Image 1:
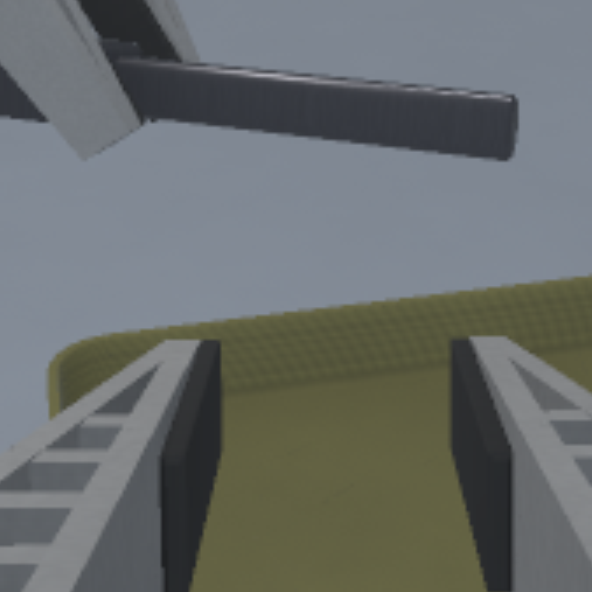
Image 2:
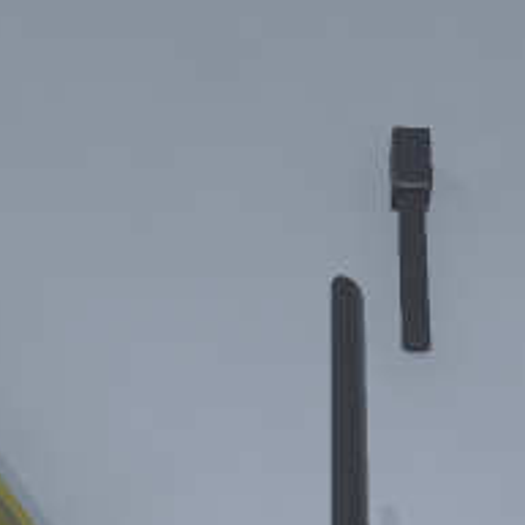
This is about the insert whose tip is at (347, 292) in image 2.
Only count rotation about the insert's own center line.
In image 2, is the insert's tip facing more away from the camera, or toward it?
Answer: Away
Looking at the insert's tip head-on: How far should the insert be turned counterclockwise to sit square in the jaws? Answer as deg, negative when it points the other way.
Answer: 14
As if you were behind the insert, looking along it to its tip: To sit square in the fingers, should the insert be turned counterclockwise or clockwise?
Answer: Clockwise
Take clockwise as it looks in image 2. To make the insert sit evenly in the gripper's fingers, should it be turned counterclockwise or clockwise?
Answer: Clockwise
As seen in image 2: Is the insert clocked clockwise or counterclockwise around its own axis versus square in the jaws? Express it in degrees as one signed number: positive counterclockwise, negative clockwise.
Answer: 14
